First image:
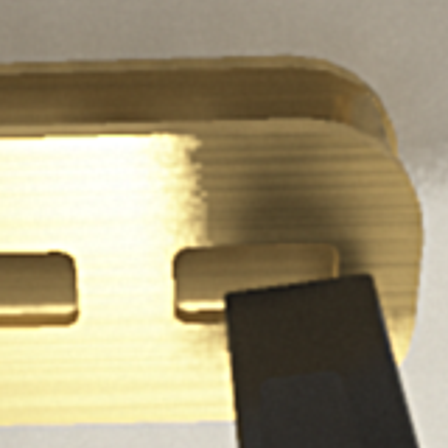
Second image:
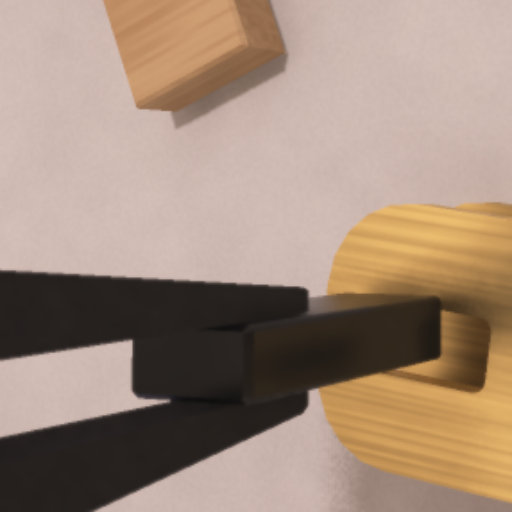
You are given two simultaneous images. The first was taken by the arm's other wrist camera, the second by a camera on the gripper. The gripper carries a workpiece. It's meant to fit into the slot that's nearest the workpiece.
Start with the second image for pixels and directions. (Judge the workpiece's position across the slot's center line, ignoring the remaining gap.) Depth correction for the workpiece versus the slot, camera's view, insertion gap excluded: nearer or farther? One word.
nearer

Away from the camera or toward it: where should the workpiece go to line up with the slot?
Toward it

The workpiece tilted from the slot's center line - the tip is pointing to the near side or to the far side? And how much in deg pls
0°

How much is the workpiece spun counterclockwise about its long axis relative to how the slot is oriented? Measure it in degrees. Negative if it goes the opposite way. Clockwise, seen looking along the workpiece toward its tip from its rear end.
8

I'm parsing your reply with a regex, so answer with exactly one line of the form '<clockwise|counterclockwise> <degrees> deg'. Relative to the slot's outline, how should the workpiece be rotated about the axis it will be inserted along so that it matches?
clockwise 8 deg

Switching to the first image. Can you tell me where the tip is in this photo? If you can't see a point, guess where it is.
(300, 311)

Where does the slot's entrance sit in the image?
(254, 284)

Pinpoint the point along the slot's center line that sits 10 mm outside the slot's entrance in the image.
(261, 340)

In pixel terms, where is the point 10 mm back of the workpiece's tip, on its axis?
(310, 368)

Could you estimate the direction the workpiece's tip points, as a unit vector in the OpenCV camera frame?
[0.00, -0.55, 0.84]

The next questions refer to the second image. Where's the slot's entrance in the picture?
(431, 346)

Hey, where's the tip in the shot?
(393, 325)

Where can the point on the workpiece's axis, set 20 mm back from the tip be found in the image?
(269, 347)

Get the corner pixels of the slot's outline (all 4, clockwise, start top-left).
(380, 298), (492, 320), (483, 395), (371, 371)

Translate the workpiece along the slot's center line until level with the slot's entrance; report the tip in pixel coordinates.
(402, 323)

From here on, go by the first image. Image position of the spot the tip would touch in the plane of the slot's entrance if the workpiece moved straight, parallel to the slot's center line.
(298, 301)
